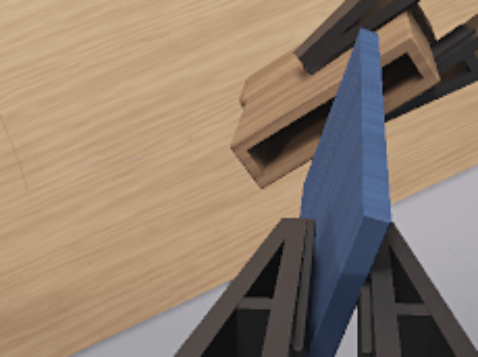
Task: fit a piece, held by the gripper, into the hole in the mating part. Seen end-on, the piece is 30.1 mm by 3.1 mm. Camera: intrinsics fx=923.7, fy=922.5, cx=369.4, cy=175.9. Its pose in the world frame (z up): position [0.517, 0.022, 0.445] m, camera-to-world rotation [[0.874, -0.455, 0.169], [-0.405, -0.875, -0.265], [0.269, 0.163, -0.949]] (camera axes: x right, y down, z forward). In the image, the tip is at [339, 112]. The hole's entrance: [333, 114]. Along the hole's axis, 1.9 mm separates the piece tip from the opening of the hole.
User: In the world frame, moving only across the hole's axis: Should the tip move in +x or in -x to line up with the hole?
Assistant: -x
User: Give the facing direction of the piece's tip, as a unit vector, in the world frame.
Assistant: [0.34, 0.16, -0.93]
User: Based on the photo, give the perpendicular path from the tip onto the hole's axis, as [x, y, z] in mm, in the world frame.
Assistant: [-1.3, -0.6, -0.5]
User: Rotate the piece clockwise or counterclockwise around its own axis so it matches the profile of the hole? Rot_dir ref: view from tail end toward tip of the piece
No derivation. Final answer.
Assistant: clockwise
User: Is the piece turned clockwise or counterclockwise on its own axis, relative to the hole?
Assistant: counterclockwise
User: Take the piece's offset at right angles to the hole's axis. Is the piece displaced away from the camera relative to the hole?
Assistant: No
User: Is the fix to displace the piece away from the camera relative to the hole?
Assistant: Yes
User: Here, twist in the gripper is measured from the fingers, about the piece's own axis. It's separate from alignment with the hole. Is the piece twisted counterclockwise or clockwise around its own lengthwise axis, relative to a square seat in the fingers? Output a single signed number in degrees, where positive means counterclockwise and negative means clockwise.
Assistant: -17
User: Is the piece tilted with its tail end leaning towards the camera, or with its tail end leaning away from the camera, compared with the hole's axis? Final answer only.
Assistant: away
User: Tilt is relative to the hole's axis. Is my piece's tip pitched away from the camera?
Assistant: No.
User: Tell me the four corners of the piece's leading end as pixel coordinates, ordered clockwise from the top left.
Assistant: [360, 27], [378, 33], [319, 189], [303, 184]
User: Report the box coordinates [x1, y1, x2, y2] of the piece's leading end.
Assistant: [303, 27, 378, 189]
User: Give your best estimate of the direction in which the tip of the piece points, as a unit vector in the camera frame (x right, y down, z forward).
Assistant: [-0.01, -0.45, 0.89]
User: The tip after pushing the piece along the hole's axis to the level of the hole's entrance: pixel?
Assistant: [339, 108]
